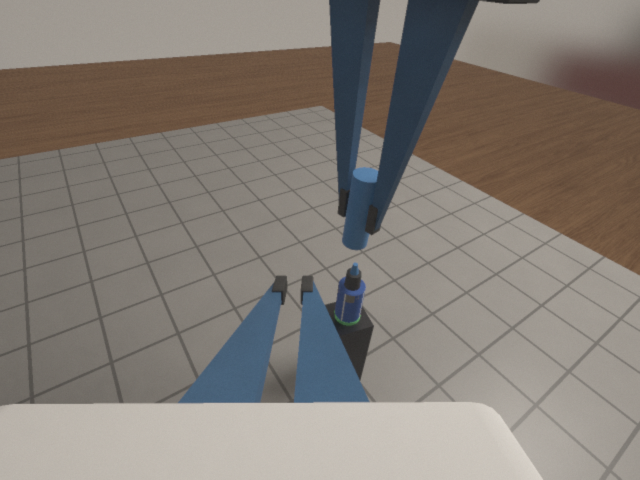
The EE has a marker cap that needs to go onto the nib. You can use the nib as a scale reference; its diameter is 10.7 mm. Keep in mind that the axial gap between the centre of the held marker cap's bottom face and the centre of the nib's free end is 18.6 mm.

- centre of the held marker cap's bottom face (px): (354,242)
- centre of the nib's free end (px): (355,264)
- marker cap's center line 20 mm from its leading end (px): (359,214)
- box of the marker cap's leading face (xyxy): [341, 233, 367, 250]
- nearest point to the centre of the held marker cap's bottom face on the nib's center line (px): (359,241)
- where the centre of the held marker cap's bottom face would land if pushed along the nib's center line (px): (350,265)
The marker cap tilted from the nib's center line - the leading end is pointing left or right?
left
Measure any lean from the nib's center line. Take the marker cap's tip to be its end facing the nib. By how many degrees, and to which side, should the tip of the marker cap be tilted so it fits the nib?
2° to the right
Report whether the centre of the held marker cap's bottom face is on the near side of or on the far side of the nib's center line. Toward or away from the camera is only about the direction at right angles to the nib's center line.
near side
